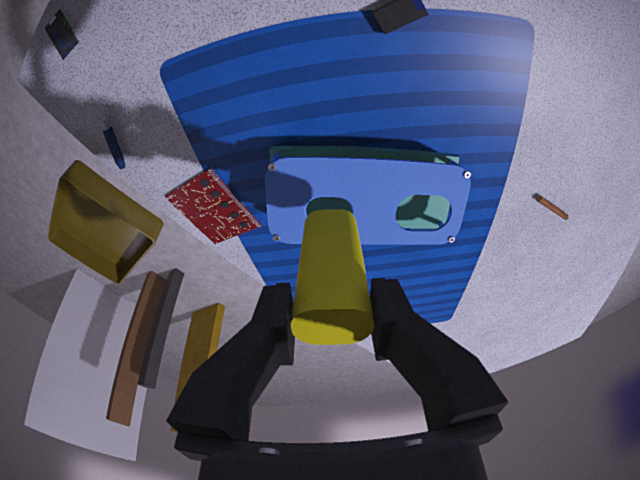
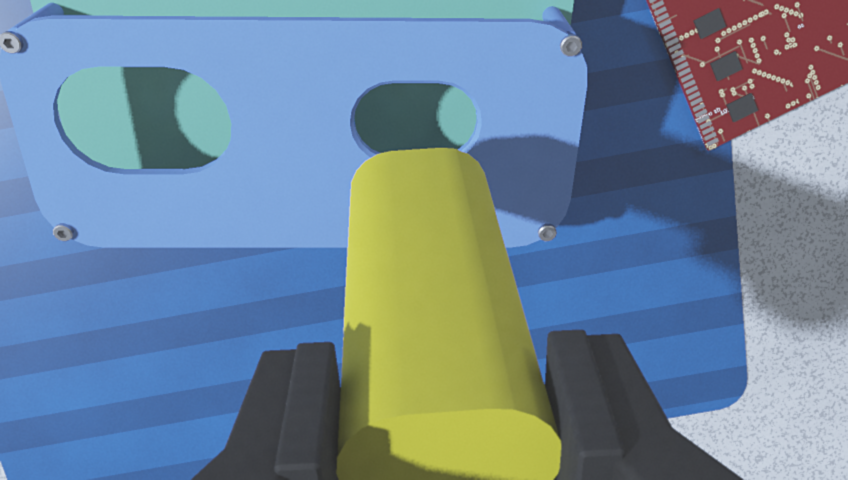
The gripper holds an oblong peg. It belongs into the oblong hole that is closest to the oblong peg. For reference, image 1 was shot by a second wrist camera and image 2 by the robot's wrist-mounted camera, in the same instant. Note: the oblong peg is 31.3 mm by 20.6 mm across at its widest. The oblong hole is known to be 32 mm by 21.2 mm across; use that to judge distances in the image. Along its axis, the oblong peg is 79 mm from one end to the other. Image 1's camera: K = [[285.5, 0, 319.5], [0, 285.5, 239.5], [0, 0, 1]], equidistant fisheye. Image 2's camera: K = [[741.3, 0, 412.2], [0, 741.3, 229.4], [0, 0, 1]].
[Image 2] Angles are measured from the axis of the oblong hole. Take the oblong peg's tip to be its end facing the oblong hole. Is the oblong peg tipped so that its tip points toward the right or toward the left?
Its tip points toward the left.
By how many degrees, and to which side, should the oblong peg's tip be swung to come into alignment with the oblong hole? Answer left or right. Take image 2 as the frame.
2 degrees, right
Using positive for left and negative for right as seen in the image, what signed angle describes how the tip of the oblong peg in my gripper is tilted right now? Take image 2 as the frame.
2°
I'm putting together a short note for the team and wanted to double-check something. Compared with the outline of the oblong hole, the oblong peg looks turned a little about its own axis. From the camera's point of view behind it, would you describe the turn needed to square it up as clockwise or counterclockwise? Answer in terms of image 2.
Clockwise
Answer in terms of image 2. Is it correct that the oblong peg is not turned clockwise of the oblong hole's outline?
Yes
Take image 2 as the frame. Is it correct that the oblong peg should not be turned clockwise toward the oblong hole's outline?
No
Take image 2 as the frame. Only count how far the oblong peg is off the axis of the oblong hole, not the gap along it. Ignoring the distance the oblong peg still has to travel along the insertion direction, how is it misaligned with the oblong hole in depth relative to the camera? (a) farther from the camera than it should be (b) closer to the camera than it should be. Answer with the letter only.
a
